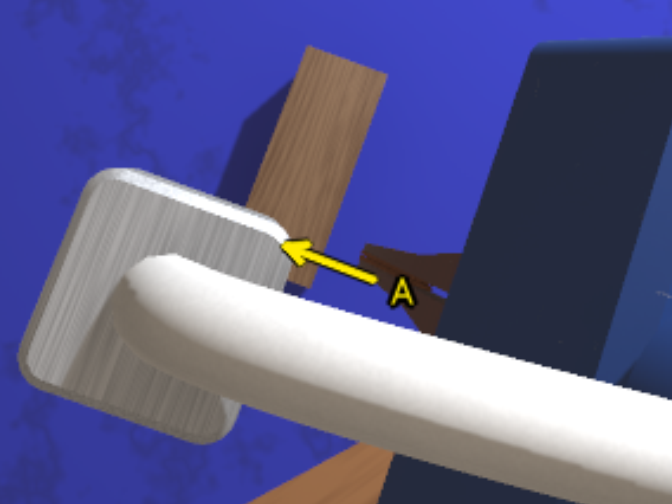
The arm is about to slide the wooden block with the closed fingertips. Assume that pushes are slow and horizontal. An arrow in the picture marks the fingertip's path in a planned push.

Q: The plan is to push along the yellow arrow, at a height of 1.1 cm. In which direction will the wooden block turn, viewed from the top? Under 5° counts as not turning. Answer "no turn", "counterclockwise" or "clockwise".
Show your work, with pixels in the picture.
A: The push goes from (373, 279) to (286, 246).
In the picture, it goes mostly left.
The center of mass is at (310, 166).
The push's line passes below the center of mass.
Pushing left, below the center of mass, turns it clockwise.
Answer: clockwise
